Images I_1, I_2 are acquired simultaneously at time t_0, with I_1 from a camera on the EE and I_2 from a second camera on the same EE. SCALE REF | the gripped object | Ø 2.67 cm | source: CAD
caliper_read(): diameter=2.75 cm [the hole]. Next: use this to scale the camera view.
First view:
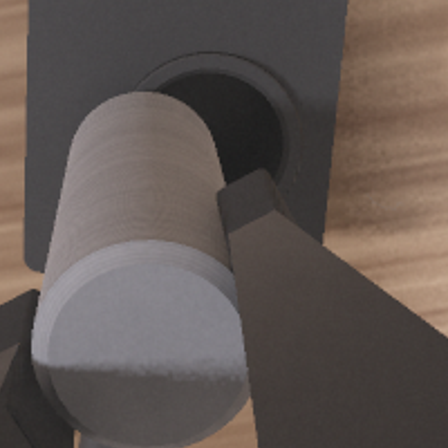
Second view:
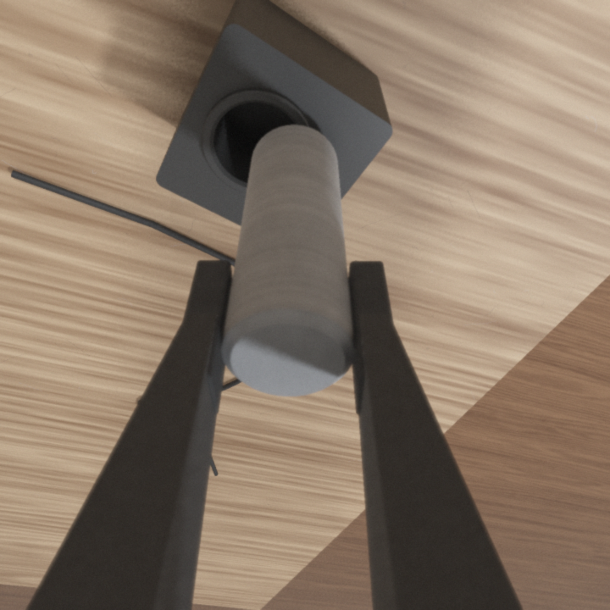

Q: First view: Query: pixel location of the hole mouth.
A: (208, 147)
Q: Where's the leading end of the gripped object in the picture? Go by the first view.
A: (142, 161)
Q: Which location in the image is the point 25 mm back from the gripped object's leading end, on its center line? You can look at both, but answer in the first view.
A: (144, 204)
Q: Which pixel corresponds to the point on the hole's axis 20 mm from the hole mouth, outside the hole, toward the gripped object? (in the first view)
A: (216, 179)
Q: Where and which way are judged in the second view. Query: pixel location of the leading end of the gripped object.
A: (294, 163)
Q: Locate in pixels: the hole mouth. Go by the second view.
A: (257, 147)
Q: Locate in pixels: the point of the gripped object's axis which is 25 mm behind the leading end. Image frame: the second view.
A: (293, 207)
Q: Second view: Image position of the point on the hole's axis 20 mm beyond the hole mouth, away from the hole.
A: (252, 181)
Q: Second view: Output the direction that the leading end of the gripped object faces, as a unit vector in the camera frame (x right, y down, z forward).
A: [0.00, -0.70, 0.71]
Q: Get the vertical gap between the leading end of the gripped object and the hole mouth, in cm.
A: 0.2
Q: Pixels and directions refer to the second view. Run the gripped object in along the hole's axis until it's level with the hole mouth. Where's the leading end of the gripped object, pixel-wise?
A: (294, 160)
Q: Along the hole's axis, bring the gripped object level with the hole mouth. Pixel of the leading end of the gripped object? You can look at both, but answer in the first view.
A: (142, 158)
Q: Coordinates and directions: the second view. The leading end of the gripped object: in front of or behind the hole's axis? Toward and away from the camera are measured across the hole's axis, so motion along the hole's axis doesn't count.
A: behind
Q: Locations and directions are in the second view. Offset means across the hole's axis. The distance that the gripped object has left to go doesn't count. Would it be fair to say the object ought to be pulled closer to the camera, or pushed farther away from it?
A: pulled
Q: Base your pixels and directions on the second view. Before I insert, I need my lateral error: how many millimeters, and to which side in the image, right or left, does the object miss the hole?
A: 12 mm, right
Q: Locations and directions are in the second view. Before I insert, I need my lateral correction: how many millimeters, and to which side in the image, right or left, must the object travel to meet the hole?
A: 12 mm, left
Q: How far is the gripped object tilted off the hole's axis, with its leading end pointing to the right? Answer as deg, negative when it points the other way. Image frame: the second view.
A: 0.0
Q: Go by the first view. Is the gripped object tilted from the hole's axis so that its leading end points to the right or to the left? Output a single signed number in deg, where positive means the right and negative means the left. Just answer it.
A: 0.0
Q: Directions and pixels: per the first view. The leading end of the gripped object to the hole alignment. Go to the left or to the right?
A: right
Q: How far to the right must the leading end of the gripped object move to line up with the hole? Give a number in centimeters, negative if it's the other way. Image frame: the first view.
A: 1.2
